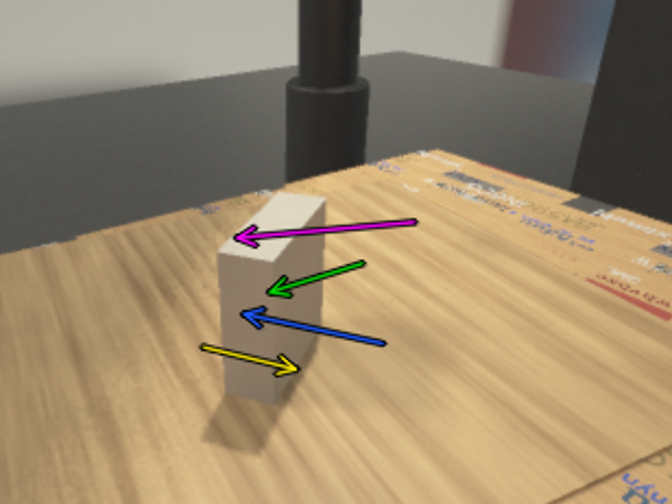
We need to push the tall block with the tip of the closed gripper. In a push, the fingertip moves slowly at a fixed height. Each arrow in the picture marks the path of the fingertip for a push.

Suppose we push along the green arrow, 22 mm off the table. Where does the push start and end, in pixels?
From (362, 263) to (270, 291)

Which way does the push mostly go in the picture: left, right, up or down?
left

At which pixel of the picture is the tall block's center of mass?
(276, 293)

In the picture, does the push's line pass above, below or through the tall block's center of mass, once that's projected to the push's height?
Above it

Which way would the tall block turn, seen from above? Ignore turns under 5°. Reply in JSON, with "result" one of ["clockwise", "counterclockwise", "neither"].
{"result": "counterclockwise"}
